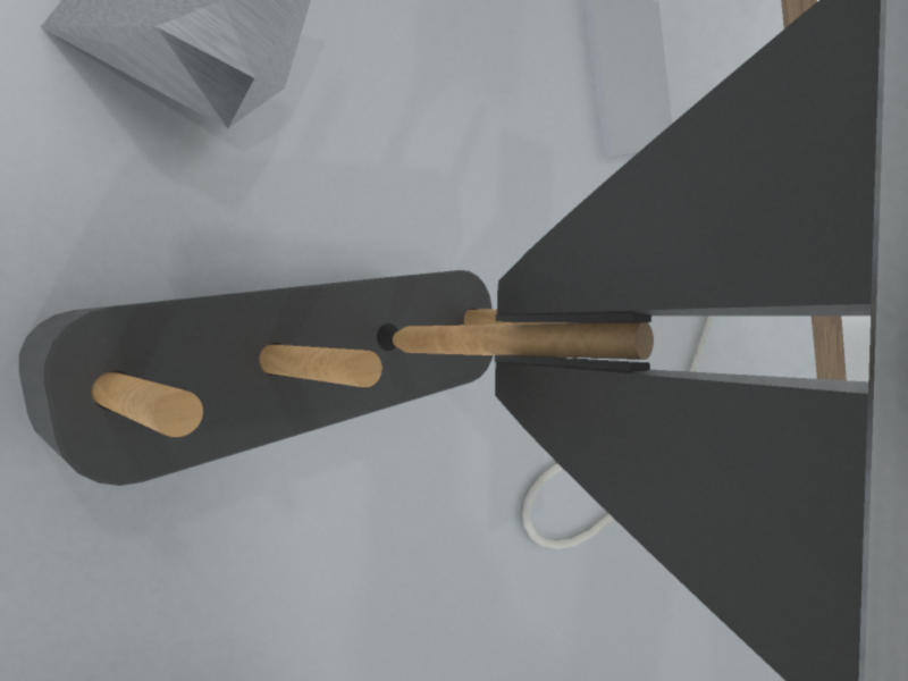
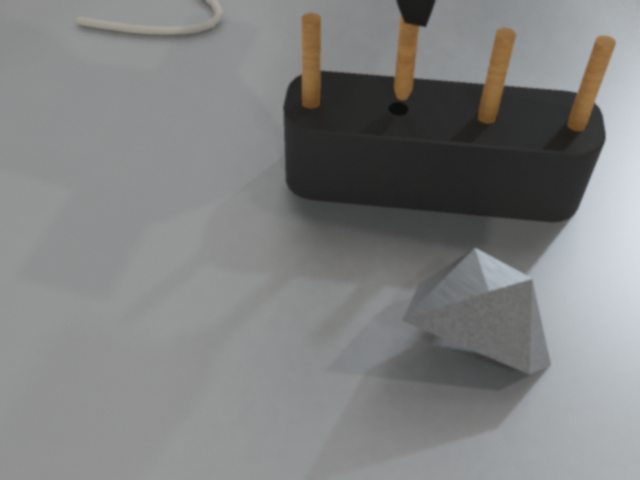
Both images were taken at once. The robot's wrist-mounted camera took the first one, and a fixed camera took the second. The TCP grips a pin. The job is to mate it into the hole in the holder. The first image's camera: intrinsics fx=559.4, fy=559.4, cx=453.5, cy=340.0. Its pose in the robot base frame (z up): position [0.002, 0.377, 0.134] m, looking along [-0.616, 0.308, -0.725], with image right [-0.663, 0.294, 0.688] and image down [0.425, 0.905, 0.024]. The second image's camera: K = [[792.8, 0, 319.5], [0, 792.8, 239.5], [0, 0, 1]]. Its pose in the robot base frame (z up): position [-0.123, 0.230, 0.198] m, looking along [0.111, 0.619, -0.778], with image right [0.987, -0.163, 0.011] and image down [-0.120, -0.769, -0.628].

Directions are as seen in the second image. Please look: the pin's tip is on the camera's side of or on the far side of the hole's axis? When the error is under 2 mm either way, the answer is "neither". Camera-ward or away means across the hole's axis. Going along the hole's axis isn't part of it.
neither
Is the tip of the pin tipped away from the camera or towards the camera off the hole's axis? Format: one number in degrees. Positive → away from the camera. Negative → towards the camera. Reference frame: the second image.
1
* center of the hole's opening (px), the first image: (388,337)
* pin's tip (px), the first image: (399,339)
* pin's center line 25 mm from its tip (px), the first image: (482,339)
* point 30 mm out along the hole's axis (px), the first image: (484,340)
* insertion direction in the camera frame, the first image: [-0.69, -0.02, 0.73]
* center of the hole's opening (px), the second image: (398,108)
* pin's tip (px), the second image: (402,96)
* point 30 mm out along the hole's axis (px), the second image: (407,28)
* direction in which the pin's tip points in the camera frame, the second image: [0.00, 0.62, 0.79]
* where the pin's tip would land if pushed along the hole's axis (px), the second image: (400,108)
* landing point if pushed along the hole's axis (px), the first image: (385,339)
